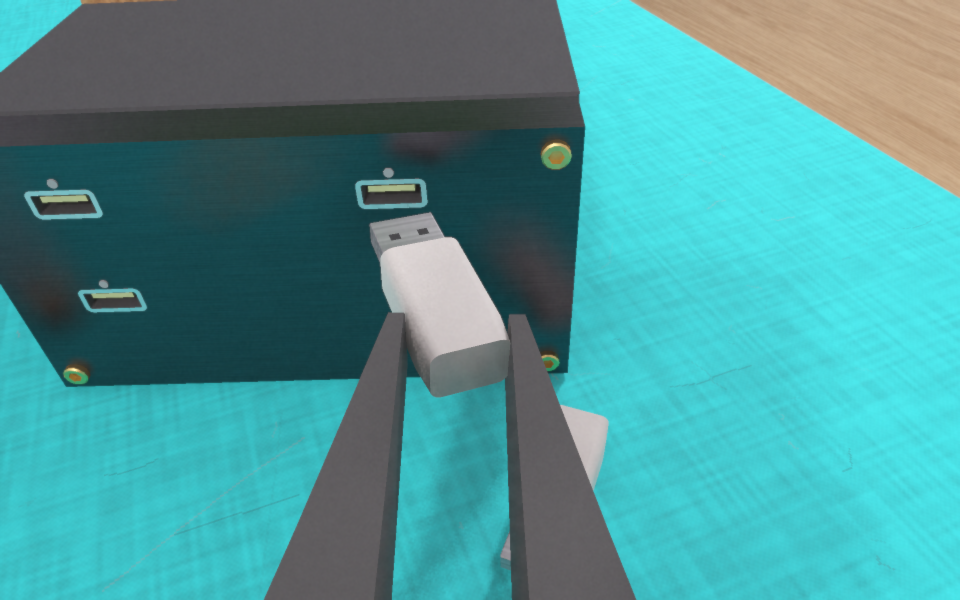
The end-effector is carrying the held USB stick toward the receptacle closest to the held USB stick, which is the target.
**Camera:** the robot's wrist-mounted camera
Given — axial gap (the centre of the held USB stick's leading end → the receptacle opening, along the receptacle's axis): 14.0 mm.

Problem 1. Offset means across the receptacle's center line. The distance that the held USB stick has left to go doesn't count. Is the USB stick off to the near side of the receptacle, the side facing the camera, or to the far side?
near
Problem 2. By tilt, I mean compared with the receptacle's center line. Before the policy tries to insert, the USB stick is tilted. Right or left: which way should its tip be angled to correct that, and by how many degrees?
Right, 20 degrees
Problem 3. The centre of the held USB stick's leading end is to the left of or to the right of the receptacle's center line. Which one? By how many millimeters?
right, 2.7 mm
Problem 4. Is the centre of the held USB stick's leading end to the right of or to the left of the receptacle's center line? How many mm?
right, 2.7 mm
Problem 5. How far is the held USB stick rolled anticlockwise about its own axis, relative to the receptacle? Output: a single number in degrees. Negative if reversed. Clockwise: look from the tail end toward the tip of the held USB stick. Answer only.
-4
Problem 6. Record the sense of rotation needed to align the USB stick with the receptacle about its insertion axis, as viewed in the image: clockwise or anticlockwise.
anticlockwise
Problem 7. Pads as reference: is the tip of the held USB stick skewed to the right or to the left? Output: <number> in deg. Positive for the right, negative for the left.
-20
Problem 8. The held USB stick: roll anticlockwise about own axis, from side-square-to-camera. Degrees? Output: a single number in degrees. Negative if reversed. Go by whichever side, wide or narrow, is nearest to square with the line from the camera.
-19
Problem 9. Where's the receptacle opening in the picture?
[391, 194]
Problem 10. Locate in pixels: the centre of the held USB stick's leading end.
[401, 226]
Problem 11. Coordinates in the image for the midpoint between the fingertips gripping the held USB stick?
[456, 336]
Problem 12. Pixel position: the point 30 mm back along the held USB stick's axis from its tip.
[452, 331]
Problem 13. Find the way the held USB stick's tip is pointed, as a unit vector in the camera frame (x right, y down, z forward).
[-0.35, -0.63, 0.69]
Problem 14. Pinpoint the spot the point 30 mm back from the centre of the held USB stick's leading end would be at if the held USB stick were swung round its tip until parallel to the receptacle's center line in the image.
[386, 338]
